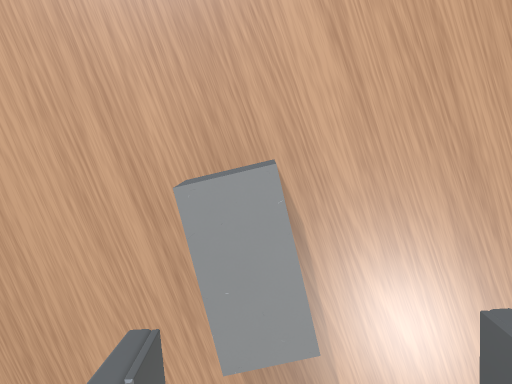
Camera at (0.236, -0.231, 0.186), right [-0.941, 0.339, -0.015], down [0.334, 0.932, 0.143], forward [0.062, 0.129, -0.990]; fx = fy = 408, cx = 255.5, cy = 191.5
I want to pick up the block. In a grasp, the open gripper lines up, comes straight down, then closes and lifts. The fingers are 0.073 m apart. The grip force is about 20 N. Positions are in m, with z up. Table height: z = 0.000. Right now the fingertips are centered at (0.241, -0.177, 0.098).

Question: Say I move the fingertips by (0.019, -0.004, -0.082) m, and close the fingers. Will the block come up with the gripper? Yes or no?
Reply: Yes
